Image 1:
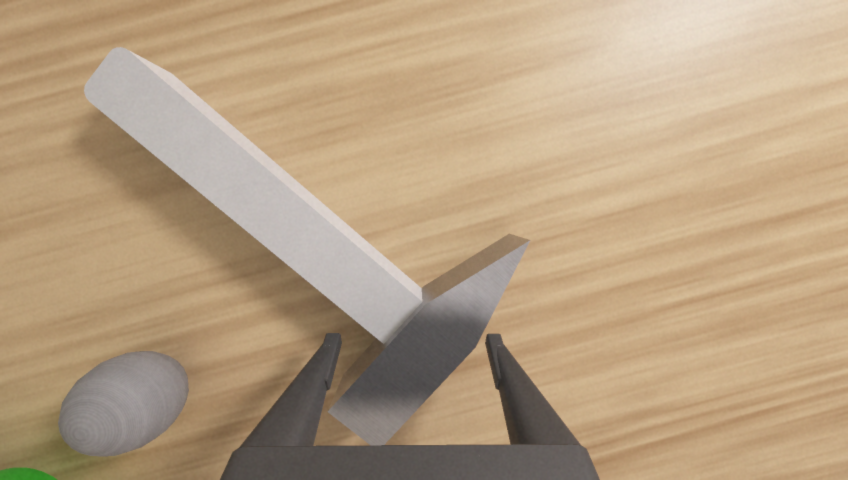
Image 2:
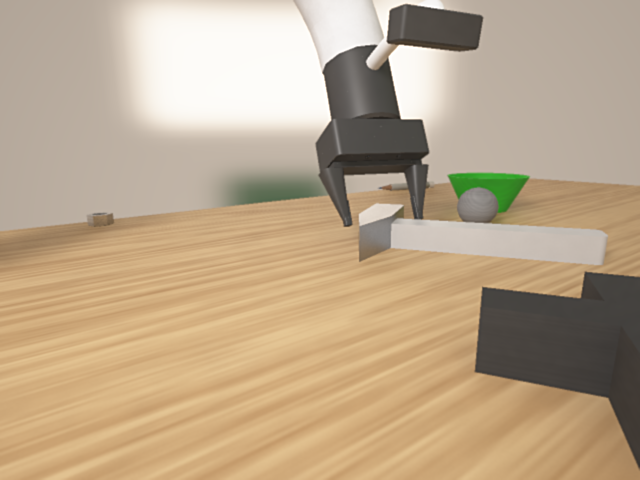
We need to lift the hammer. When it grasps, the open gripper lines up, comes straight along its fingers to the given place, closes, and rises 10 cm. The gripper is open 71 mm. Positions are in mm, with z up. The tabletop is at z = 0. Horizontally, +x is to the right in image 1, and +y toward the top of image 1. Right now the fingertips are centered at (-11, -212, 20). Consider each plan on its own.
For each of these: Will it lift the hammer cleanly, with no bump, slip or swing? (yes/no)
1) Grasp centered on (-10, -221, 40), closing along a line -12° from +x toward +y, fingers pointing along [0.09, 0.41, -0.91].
no
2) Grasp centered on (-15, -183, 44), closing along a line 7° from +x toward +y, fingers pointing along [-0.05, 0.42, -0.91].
no
